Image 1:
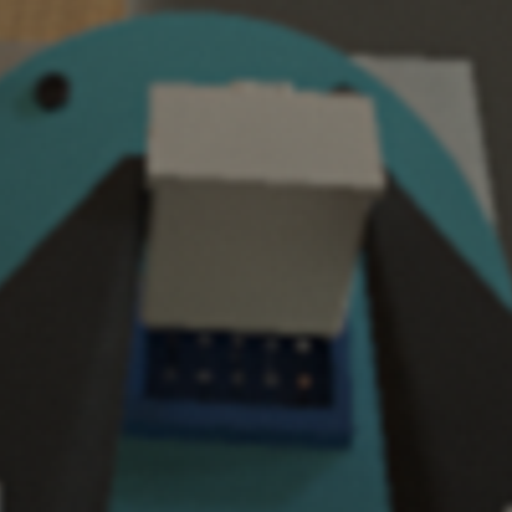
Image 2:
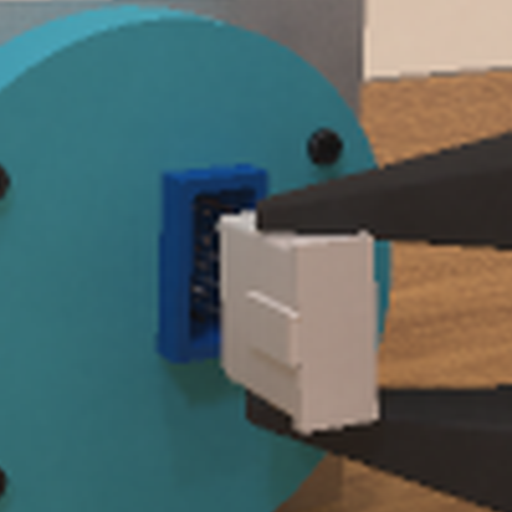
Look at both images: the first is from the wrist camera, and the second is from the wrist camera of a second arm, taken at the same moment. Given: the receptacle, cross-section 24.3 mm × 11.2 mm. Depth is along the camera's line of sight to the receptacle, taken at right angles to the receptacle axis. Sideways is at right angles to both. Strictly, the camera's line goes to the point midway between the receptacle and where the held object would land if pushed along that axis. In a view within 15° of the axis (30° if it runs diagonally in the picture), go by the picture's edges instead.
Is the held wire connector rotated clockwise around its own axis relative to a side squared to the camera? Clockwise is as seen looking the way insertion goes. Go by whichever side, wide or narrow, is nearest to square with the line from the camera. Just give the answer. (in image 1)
no
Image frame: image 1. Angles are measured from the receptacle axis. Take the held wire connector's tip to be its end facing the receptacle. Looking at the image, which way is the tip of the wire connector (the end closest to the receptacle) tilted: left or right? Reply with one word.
left
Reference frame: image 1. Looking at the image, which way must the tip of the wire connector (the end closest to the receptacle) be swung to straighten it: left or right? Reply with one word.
right
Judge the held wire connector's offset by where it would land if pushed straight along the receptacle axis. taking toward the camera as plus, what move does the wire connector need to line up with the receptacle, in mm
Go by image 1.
+2.5 mm
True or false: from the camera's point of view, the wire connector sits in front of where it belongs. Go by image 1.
False
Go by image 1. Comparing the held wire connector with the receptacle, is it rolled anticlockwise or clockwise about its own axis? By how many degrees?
anticlockwise, 2 degrees
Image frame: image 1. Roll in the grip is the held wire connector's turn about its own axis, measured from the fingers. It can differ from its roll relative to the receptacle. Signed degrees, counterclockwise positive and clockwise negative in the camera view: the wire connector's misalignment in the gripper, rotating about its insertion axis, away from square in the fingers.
3°
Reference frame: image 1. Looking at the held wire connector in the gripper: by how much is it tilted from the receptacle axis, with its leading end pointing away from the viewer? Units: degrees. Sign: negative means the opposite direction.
-9
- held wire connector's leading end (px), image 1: [240, 284]
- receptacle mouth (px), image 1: [237, 353]
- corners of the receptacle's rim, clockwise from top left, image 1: [145, 300], [331, 310], [336, 411], [138, 399]
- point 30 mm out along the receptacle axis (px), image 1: [244, 238]
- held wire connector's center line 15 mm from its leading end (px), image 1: [252, 204]
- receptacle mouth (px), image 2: [222, 267]
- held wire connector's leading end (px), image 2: [255, 292]
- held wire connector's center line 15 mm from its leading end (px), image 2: [299, 314]
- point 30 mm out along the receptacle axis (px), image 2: [336, 320]
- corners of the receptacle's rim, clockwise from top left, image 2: [193, 193], [256, 186], [250, 338], [188, 348]
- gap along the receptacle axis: 13.0 mm
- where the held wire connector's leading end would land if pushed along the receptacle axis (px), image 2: [208, 270]
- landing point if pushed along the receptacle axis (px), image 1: [237, 331]
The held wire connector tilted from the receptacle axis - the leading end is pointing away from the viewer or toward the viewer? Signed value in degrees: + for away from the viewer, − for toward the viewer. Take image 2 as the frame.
10
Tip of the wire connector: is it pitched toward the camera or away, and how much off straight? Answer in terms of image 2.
Away, 10°
